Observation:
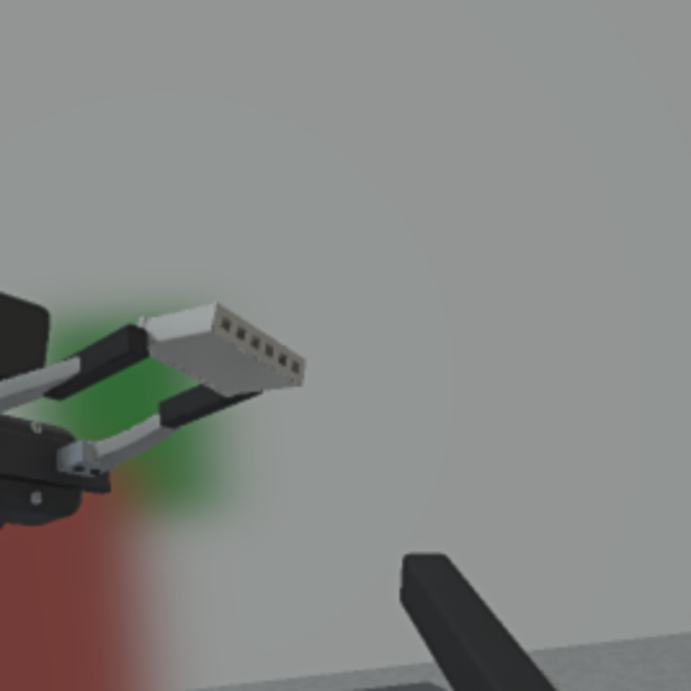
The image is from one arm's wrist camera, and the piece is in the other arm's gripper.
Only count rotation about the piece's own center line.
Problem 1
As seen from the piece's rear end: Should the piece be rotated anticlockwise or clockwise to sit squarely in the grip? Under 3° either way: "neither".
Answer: clockwise
